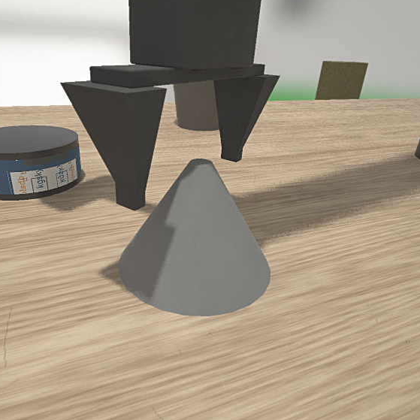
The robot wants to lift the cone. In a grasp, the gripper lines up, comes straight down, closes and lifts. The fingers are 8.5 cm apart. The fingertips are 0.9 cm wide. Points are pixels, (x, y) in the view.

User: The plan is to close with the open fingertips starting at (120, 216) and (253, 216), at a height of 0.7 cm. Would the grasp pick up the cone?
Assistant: No
